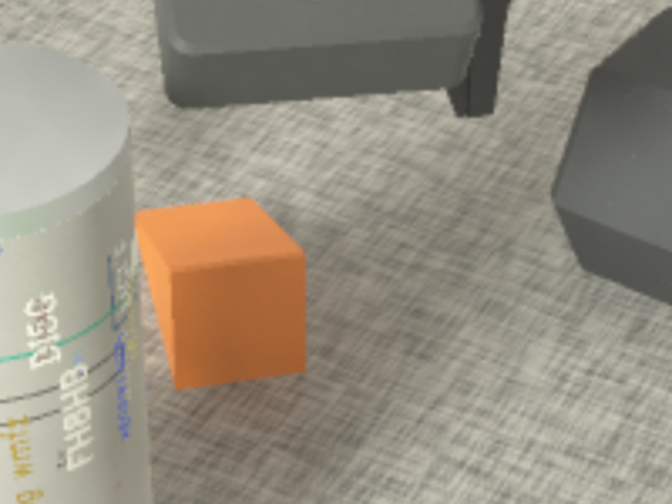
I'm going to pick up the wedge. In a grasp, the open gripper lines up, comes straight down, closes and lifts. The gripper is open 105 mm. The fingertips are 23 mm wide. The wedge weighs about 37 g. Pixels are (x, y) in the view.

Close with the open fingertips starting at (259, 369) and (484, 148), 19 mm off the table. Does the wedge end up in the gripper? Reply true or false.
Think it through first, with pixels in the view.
Way in: clear.
The fingers overlap it by 15 mm from their tips.
They meet a corner or a slope.
That's too steep for friction to hold.
Answer: false
